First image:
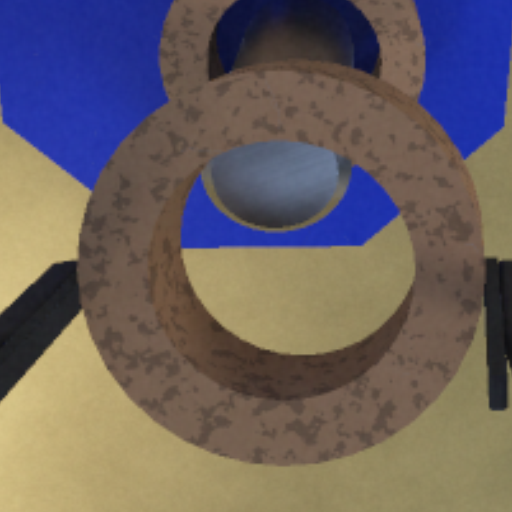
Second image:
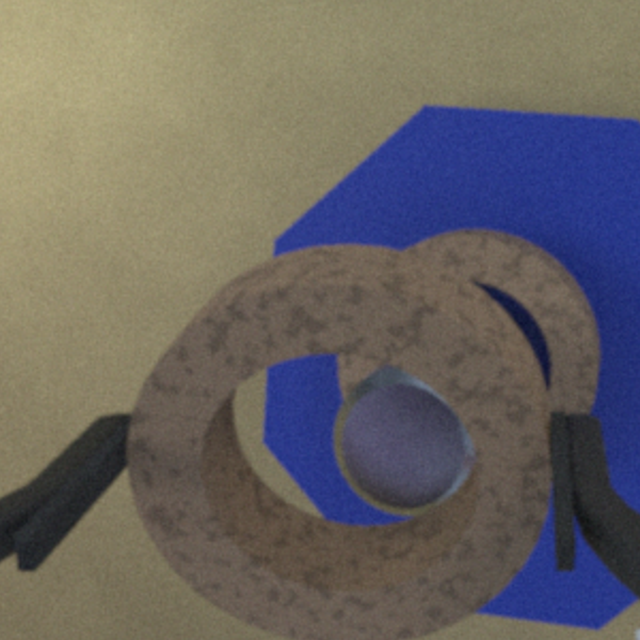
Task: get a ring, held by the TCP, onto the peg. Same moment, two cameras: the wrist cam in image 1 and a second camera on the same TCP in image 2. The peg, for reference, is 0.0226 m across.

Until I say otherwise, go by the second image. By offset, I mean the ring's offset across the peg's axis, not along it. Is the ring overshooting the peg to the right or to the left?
left

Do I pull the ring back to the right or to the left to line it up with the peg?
right

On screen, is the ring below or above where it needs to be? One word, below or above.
above

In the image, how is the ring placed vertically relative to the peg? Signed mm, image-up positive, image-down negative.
+6 mm

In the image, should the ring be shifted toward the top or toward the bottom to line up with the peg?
Toward the bottom

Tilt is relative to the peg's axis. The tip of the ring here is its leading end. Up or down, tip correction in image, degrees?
Down 15°

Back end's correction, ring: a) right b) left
b

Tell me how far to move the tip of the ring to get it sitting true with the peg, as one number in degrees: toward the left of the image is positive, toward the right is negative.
-7°

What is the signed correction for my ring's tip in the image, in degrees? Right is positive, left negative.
7°
